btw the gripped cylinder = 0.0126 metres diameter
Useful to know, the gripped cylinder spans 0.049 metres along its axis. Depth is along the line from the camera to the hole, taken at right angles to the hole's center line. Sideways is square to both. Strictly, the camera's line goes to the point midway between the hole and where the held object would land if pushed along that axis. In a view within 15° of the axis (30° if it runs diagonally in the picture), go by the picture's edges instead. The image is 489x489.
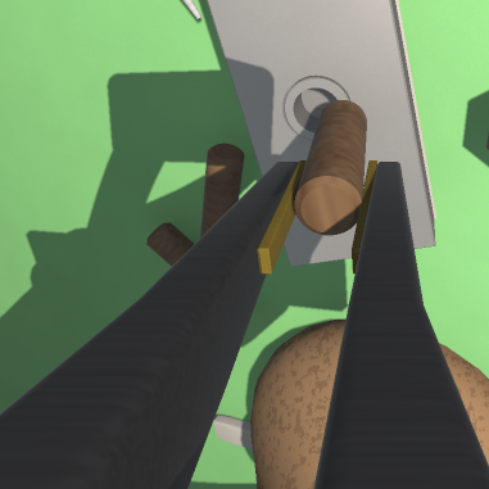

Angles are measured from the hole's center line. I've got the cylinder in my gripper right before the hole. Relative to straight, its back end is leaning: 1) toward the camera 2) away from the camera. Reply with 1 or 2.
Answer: 1

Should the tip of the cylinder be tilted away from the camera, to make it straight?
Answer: No

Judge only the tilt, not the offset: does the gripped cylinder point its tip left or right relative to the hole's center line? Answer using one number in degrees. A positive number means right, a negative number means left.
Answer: -3

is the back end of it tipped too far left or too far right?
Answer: right
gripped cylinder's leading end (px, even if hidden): (343, 121)
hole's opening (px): (317, 110)
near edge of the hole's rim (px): (326, 90)
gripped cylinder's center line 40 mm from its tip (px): (331, 187)
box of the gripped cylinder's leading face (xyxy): [324, 103, 362, 138]
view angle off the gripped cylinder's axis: 20°
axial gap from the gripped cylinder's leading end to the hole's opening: 2.9 mm
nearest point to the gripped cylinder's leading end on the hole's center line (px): (315, 114)
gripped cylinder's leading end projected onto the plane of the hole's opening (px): (344, 117)
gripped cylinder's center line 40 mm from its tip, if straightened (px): (319, 188)
